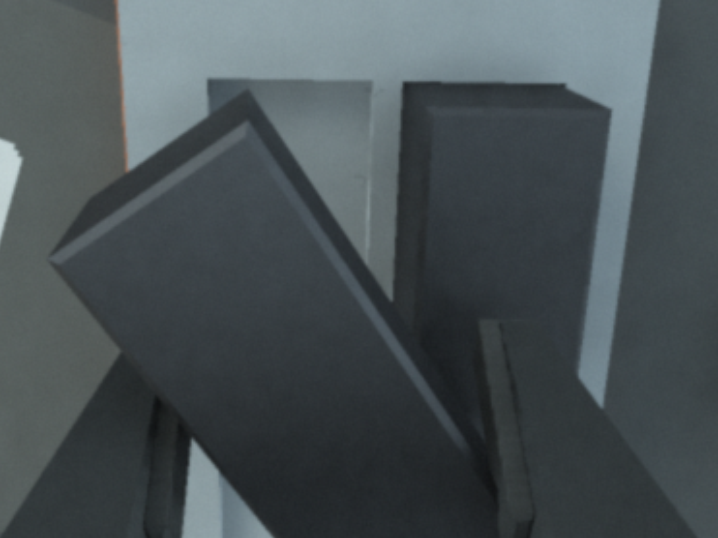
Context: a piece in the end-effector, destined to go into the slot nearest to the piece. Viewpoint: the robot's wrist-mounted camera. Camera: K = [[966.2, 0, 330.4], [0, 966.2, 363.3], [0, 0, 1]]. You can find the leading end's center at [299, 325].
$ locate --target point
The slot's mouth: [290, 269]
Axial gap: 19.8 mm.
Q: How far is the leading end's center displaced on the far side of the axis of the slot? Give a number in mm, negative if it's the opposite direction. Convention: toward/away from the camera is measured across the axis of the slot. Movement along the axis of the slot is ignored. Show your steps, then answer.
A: Leading end at [299, 325], slot at [290, 269]
Gap along the axis ≈ 19.8 mm
Pushed straight in, it lands at [298, 265]
Its miss has a component of 4.4 px toward the camera
Scale that way ≈ 8.3 px/mm
Offset = 4.4 / 8.3 = 0.5 mm
Answer: -0.5
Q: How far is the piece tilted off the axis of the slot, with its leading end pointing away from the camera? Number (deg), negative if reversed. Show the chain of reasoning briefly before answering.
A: If it were straight, the piece would be seen about 20° from end-on
It's seen about 20° from end-on
Its back end leans 20 - 20 = 0°
Answer: 0
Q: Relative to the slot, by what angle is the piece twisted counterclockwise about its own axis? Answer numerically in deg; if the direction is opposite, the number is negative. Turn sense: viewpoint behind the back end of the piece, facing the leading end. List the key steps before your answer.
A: Across its leading end, its midline runs from [232, 368] to [368, 280]
Matched to the slot, that would run from [216, 325] to [380, 324]
So it's rolled about 34° counterclockwise
Answer: 34
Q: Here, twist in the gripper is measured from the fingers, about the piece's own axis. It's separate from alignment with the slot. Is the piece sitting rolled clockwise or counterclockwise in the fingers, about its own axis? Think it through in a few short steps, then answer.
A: Across its leading end, its midline runs from [232, 368] to [368, 280]
Square in the fingers, that would run from [217, 330] to [380, 319]
So it's rolled about 31° counterclockwise
Answer: counterclockwise
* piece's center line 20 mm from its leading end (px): [312, 411]
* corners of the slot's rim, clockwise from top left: [207, 78], [373, 80], [361, 434], [217, 434]
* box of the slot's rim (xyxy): [207, 78, 373, 434]
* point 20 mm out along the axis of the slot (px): [289, 330]
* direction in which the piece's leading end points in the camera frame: [-0.08, -0.37, 0.92]
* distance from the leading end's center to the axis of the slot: 1.1 mm
